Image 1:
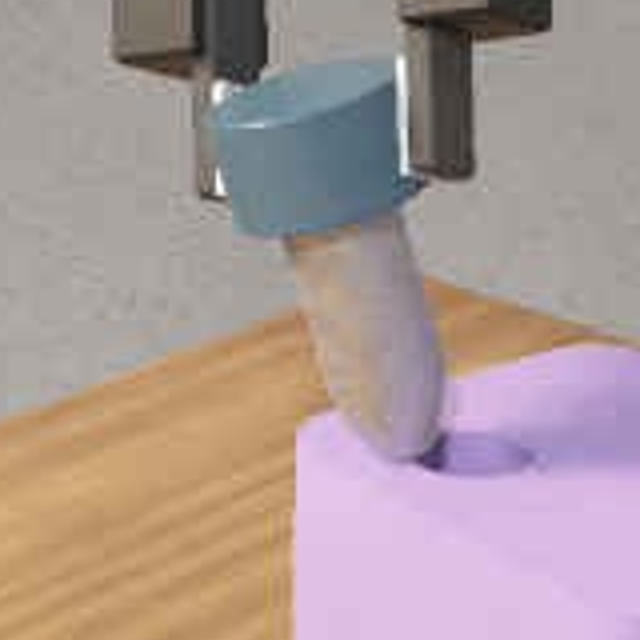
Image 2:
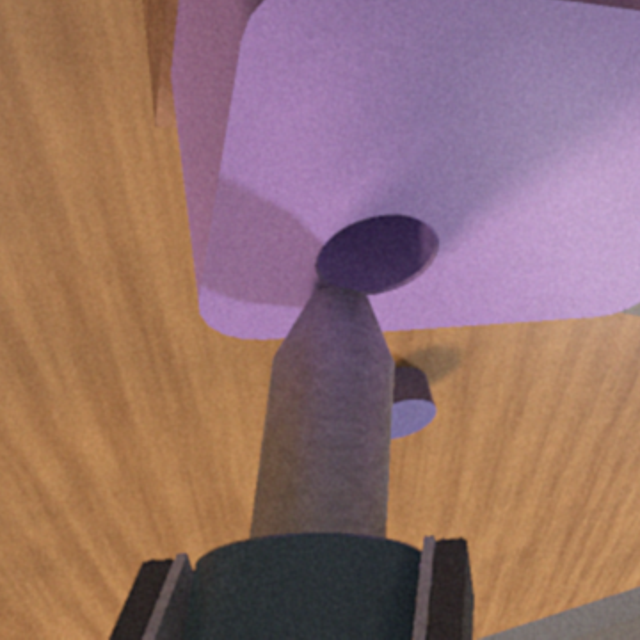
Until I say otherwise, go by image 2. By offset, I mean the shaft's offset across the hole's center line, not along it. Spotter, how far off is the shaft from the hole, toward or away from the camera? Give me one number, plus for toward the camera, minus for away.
-6.5 mm

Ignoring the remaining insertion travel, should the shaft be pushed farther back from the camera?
No.

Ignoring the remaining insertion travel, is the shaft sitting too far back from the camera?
Yes.

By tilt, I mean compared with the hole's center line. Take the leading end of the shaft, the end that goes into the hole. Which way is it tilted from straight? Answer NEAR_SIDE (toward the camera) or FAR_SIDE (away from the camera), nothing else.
NEAR_SIDE

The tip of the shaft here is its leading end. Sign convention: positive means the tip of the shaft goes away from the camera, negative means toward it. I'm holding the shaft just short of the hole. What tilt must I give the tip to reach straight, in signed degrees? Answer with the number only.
6

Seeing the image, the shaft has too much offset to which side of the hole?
The left

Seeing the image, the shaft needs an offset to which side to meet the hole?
The right

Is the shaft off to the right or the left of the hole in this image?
The left

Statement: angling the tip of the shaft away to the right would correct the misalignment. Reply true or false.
false

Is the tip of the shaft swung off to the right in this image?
Yes.
